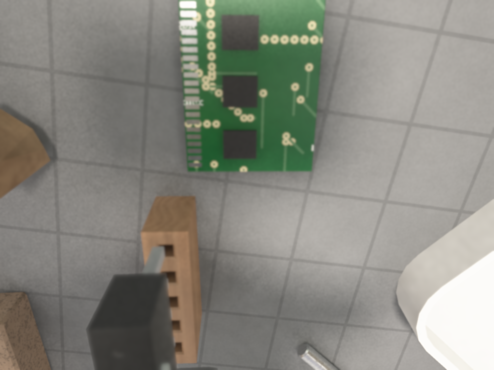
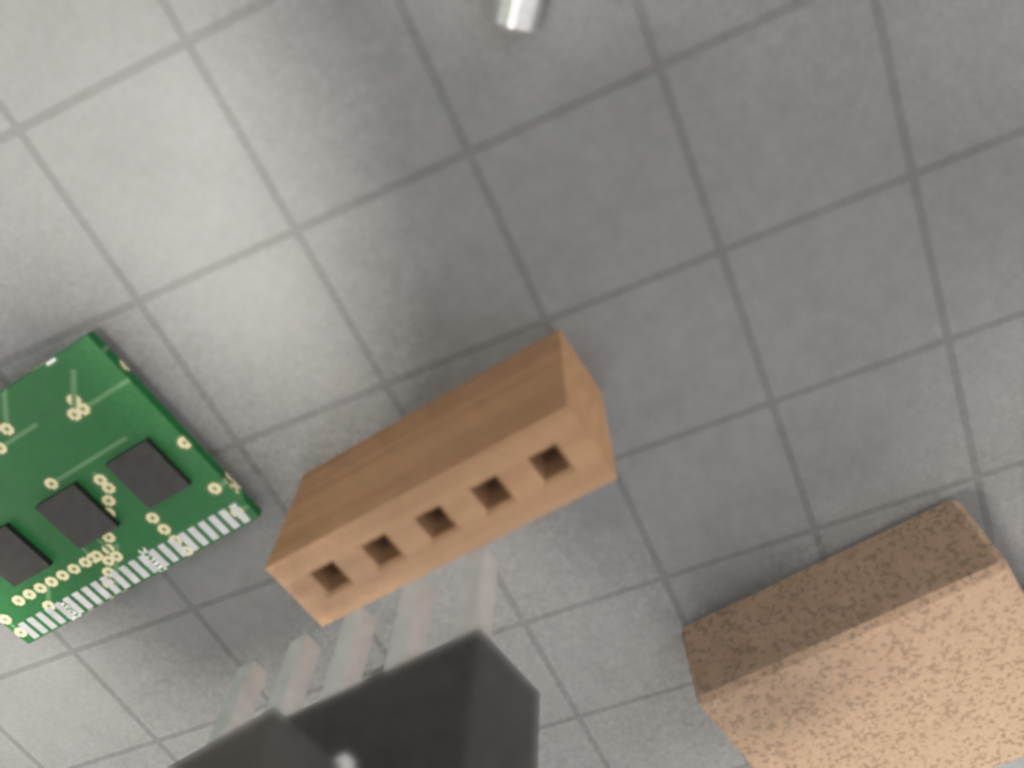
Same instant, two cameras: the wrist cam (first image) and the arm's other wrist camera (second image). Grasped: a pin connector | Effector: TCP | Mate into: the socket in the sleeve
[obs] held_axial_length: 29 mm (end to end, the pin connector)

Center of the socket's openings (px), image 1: [171, 303]
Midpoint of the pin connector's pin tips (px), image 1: [166, 312]
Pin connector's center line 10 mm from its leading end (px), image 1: [158, 344]
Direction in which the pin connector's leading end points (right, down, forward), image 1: [-0.03, -0.35, 0.94]
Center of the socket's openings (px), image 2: [435, 525]
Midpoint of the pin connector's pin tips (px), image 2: [361, 617]
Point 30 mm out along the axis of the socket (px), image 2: [403, 738]
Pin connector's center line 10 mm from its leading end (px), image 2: [339, 693]
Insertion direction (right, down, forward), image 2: [0.01, -0.47, 0.88]
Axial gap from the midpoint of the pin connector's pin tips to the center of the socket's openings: 12.3 mm
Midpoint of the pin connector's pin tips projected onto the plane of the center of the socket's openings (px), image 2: [378, 544]
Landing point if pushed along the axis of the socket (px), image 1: [173, 279]
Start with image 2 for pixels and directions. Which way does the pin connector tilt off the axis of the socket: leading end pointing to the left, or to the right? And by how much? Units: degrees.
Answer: 2° right
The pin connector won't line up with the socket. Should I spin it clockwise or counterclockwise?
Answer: Spin it 2° clockwise.
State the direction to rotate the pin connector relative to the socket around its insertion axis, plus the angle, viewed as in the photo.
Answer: clockwise, 2°
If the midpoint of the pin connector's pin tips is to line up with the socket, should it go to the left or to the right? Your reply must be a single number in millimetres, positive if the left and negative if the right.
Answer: -6.2
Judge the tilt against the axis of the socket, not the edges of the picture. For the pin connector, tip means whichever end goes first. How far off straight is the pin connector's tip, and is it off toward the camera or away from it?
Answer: 2°, toward the camera
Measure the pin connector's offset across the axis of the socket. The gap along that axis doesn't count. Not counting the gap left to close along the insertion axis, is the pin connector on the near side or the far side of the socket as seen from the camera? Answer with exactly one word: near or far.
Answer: far
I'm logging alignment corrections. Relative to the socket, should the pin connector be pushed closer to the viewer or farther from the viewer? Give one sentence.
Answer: It should be pushed closer to the viewer.
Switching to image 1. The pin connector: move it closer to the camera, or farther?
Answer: Farther
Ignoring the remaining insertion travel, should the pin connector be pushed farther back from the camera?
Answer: Yes.
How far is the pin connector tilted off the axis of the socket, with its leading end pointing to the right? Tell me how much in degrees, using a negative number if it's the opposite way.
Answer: 1
